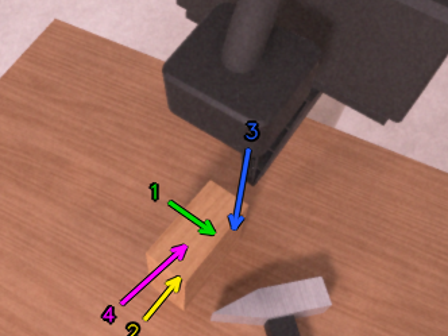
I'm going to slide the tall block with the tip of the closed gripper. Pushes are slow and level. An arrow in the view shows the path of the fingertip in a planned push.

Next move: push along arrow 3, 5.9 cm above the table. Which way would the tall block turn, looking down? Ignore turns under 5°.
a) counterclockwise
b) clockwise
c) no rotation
b
